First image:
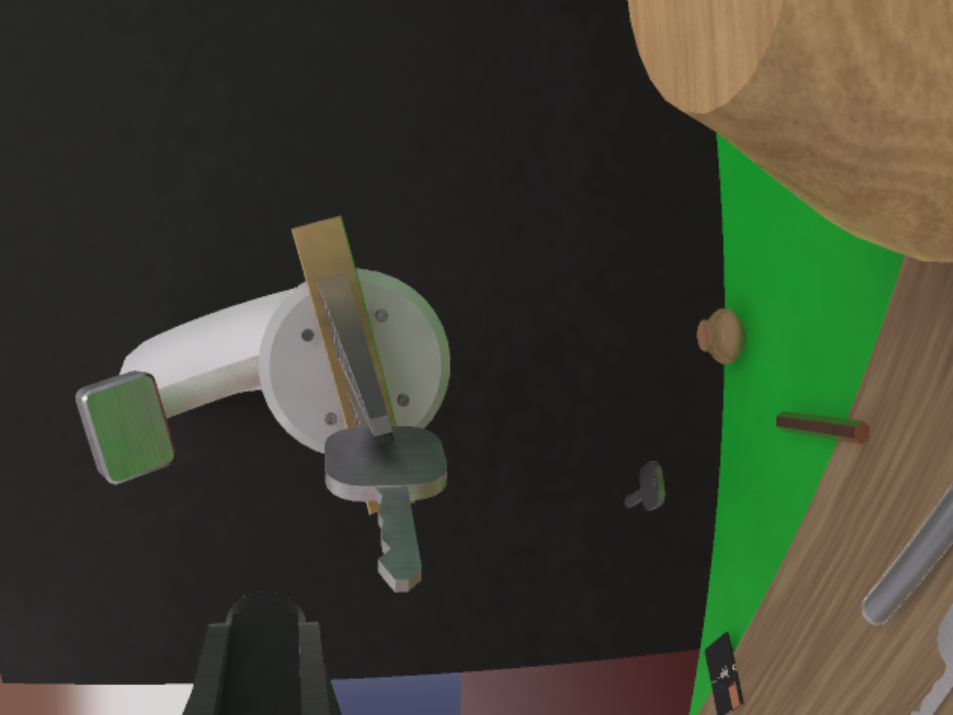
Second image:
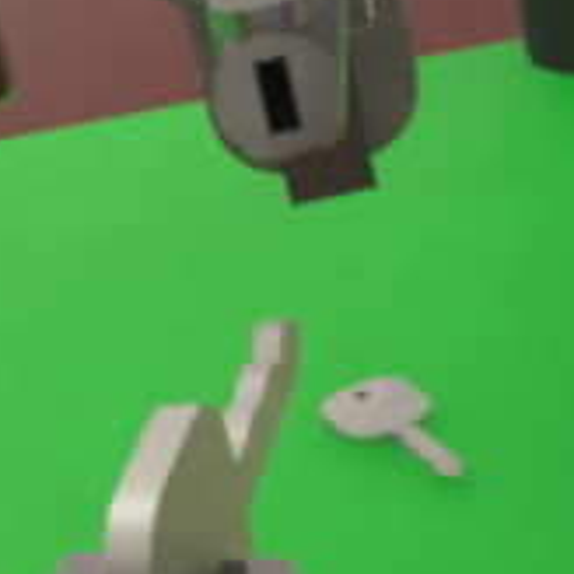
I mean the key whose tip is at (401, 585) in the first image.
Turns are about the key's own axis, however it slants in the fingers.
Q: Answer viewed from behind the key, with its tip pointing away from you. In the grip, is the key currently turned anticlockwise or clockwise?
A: anticlockwise
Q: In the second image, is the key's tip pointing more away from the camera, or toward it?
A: away
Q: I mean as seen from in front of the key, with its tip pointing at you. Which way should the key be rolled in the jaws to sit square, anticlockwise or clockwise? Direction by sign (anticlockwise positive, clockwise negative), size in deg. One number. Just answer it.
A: +14
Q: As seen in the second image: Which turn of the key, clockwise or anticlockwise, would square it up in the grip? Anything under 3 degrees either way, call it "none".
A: clockwise
